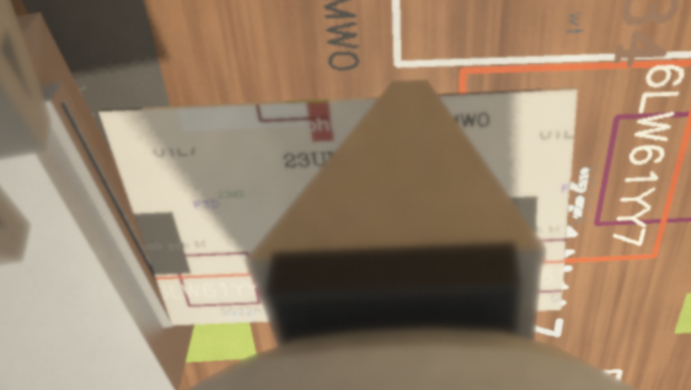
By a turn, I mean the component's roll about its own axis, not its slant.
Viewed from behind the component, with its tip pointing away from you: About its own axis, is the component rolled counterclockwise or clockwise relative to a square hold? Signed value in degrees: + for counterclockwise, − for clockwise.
-10
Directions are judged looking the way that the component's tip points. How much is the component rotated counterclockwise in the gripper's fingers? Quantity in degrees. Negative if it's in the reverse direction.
-10
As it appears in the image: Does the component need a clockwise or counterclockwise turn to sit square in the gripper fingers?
counterclockwise
